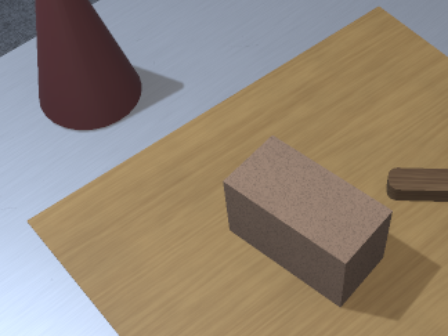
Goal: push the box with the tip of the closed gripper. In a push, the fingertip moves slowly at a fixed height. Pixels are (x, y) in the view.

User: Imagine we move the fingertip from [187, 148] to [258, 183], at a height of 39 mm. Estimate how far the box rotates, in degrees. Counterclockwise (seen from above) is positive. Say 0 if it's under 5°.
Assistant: 0
